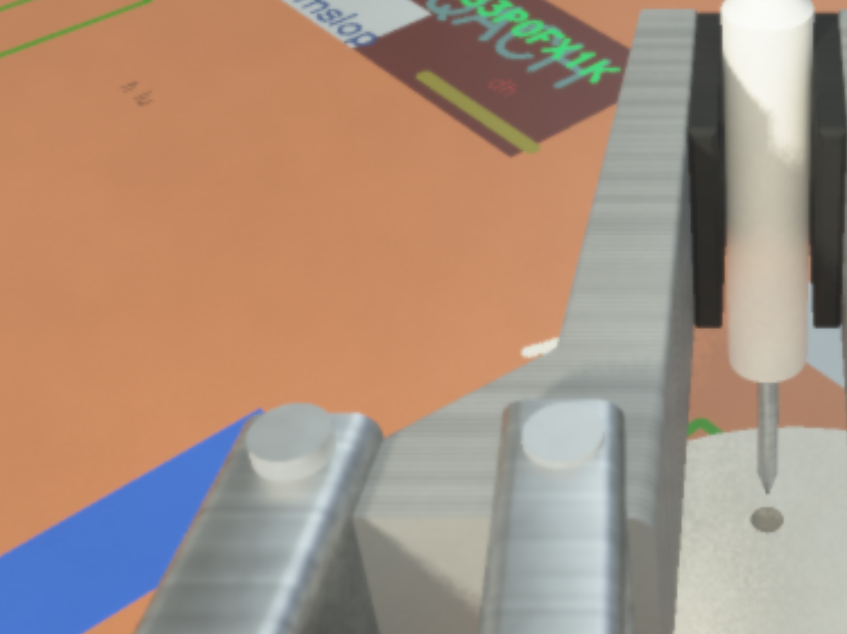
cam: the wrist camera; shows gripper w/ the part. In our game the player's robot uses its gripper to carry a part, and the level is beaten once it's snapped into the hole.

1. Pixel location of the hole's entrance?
(767, 519)

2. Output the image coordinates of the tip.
(767, 493)

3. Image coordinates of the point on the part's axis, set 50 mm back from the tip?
(767, 90)

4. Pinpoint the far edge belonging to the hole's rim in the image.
(767, 506)

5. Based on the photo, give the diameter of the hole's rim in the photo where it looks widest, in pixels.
33 px

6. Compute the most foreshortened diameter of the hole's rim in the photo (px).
26 px

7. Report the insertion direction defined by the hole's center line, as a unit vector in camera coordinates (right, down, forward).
[-0.02, 0.81, 0.59]

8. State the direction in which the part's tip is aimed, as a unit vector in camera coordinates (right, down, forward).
[0.00, 0.83, 0.56]

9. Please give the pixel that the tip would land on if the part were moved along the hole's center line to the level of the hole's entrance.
(767, 508)

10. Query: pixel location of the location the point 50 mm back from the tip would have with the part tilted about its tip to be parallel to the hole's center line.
(778, 103)

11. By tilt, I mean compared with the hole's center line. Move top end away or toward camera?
toward

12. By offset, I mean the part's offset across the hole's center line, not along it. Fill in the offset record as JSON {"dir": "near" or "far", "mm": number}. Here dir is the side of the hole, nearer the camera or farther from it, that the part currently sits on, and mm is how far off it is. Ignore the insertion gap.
{"dir": "far", "mm": 1.5}

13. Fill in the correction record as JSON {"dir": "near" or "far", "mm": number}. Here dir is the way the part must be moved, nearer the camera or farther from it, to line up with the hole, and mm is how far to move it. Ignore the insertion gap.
{"dir": "near", "mm": 1.5}

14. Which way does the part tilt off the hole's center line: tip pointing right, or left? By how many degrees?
Right, 1°
